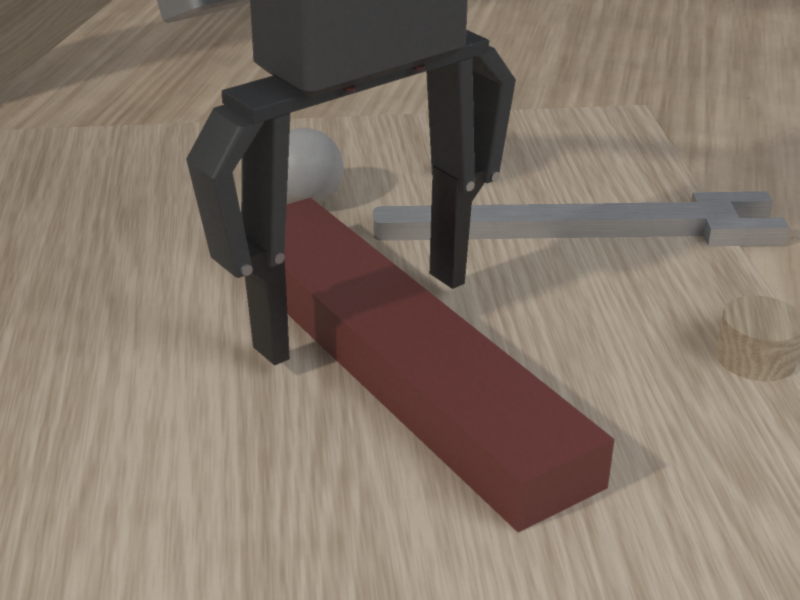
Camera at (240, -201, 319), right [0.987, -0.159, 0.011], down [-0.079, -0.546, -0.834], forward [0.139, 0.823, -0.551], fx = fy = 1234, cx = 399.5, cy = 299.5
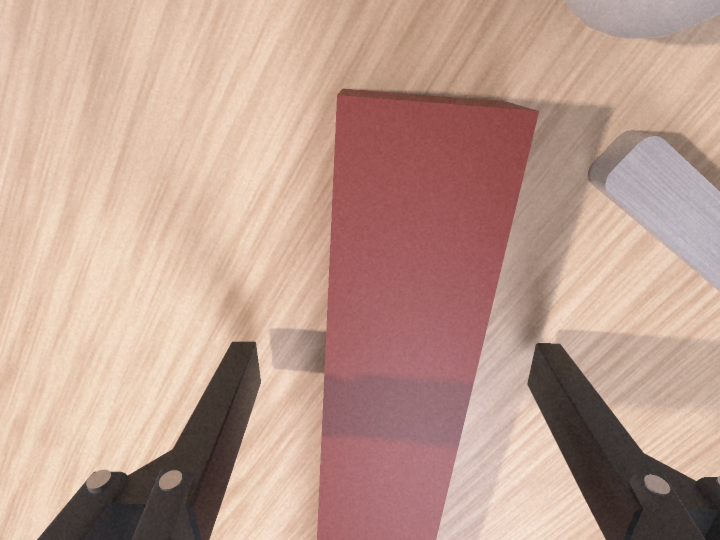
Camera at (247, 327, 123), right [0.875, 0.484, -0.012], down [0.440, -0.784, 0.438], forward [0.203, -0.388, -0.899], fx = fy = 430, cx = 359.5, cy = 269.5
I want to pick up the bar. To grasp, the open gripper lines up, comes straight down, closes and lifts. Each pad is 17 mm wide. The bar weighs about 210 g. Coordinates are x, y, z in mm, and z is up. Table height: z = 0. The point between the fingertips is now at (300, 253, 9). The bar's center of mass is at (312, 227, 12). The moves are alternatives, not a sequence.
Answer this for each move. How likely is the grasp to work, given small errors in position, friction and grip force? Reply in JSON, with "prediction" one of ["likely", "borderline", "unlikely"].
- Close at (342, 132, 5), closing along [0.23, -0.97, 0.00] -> {"prediction": "unlikely"}
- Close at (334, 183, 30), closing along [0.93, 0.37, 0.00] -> {"prediction": "unlikely"}
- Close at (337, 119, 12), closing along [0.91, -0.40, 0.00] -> {"prediction": "unlikely"}
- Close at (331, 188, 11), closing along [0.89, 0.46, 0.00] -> {"prediction": "likely"}
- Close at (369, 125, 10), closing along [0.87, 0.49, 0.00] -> {"prediction": "borderline"}
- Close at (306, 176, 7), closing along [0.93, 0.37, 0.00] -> {"prediction": "unlikely"}
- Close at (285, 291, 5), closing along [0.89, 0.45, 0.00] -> {"prediction": "likely"}
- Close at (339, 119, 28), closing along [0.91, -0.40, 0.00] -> {"prediction": "unlikely"}
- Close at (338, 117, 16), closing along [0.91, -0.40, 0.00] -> {"prediction": "unlikely"}
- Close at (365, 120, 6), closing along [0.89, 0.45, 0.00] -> {"prediction": "unlikely"}
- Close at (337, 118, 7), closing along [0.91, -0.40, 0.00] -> {"prediction": "unlikely"}
